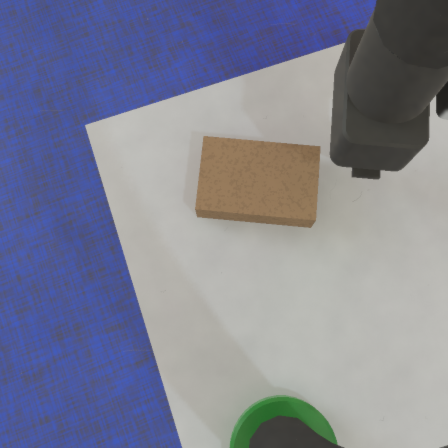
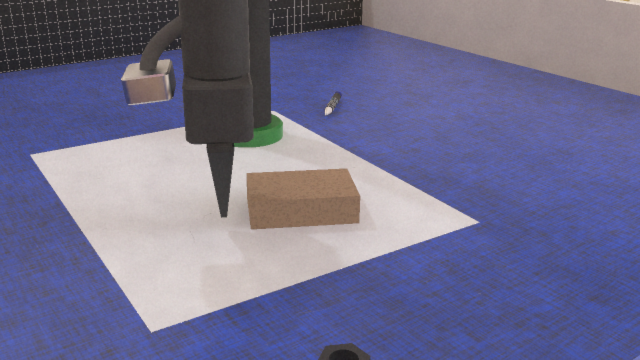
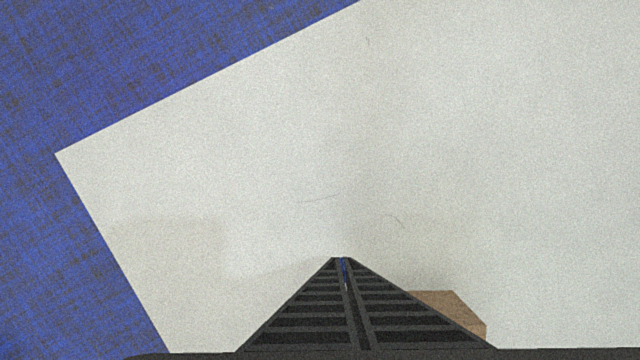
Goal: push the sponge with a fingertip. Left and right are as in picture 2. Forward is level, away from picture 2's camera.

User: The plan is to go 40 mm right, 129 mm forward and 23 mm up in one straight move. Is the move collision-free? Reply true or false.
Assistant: false
